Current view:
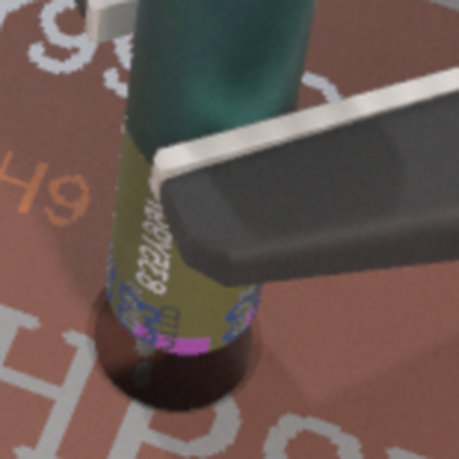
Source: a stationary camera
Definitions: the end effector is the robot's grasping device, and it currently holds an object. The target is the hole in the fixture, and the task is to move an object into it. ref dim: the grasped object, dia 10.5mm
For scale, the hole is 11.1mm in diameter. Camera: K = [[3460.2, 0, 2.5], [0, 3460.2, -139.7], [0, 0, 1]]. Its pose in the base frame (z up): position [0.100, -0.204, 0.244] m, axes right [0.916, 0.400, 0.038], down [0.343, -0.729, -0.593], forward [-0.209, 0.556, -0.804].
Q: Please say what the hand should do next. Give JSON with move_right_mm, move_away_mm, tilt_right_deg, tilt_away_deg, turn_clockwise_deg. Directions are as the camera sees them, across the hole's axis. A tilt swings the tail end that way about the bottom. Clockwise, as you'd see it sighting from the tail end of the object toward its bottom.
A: {"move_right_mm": -0.1, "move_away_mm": 0.0, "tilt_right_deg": 0, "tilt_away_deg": 0, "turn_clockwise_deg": 0}

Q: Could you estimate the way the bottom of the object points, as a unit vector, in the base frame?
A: [0.00, 0.01, -1.00]

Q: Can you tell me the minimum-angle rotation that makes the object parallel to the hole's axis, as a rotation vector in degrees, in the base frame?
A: [-1, 0, 0]

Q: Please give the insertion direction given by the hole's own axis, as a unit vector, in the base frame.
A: [0.00, 0.00, -1.00]

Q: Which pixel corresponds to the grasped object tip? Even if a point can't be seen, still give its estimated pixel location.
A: (183, 287)

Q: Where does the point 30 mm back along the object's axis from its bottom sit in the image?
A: (219, 44)

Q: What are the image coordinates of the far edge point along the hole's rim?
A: (185, 267)

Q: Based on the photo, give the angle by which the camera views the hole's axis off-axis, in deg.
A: 29°

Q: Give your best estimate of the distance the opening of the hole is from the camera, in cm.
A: 24.1 cm

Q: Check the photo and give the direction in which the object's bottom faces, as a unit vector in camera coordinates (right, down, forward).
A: [-0.03, 0.59, 0.81]

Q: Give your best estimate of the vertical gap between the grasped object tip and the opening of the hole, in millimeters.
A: 6.9 mm

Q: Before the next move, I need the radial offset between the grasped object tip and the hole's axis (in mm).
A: 0.1 mm
